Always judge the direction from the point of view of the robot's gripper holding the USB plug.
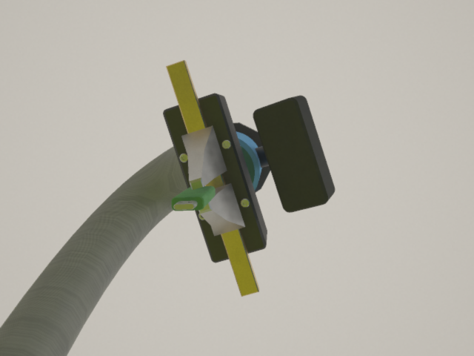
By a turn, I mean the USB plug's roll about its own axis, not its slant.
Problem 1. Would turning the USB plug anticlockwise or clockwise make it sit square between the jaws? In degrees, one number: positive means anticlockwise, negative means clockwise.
-15
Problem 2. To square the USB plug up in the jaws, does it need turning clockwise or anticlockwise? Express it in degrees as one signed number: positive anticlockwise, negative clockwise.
-15
